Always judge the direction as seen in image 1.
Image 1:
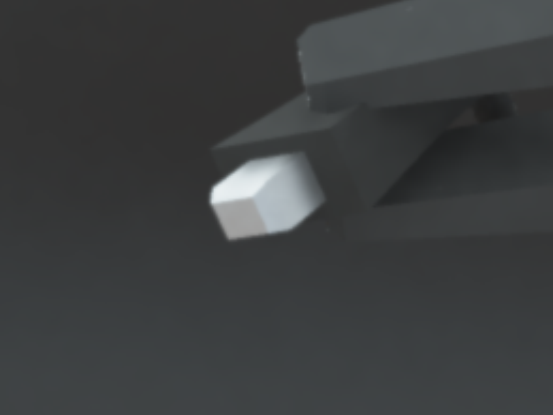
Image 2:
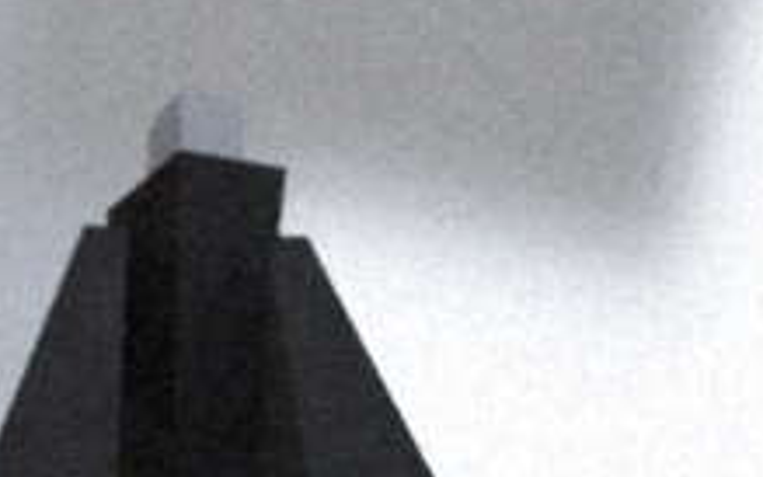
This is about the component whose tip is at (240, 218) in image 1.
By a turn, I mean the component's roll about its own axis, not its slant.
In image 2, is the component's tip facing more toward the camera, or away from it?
Away

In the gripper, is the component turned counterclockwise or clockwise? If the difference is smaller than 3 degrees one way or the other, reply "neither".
Counterclockwise

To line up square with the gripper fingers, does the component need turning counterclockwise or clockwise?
Clockwise
